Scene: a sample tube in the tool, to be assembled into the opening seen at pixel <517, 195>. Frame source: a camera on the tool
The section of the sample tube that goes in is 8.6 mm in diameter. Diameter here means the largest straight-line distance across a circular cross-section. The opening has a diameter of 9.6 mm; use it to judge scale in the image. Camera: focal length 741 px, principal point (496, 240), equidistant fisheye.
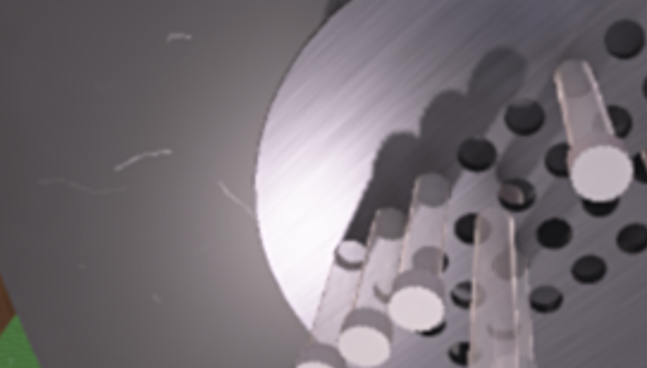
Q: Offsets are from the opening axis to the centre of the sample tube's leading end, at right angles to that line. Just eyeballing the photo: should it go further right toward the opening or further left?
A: It should go further right.

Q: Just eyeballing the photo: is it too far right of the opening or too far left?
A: It's too far left.

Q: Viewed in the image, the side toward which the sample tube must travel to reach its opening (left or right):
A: Right
